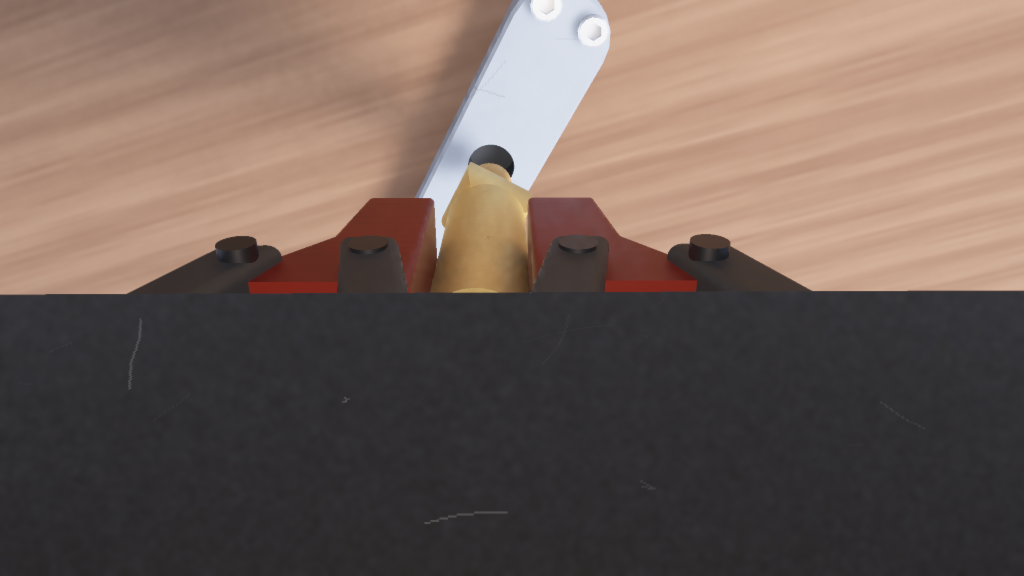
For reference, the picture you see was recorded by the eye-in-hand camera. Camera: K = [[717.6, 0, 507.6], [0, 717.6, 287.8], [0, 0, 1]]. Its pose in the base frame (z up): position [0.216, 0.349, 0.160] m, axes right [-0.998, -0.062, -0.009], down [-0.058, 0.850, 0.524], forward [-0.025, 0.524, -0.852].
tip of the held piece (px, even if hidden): (489, 184)
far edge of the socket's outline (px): (489, 187)
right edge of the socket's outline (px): (514, 168)
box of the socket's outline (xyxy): [468, 144, 514, 187]
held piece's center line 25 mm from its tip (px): (486, 225)
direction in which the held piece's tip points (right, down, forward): [0.00, -0.43, 0.90]
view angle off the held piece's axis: 17.0 deg
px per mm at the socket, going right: 4.5
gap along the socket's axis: 0.0098 m
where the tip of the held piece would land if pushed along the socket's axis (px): (491, 166)
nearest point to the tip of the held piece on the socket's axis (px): (489, 184)
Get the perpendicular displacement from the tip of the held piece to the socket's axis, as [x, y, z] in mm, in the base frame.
[0.0, 0.1, 0.0]
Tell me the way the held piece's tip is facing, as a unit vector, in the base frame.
[0.00, 0.11, -0.99]
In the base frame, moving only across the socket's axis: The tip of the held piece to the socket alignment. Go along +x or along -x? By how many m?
0.0000 m
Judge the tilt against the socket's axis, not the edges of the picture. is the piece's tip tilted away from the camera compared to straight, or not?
yes
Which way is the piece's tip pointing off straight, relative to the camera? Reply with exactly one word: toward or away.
away
